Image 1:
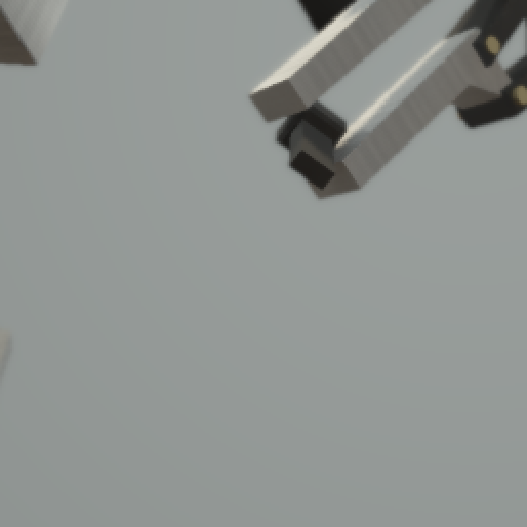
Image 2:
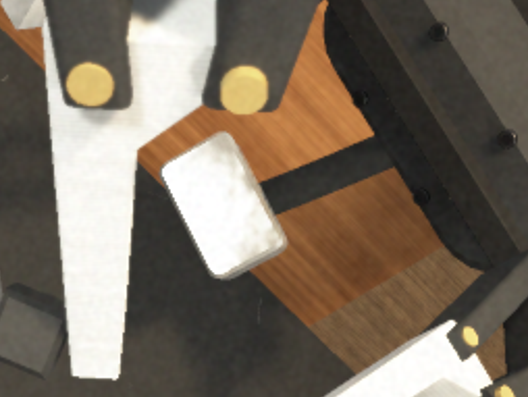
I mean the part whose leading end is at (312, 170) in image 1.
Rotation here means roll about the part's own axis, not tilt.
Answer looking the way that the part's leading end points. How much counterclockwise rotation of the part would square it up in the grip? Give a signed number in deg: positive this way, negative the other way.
20
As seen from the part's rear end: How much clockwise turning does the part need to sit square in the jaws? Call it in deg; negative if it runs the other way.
-20
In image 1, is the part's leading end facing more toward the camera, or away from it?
Toward
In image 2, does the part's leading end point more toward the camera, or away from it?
Away
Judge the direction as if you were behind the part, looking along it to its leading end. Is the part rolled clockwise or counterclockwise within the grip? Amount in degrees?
20 degrees clockwise
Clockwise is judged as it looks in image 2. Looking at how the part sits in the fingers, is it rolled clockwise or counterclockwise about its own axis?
Clockwise
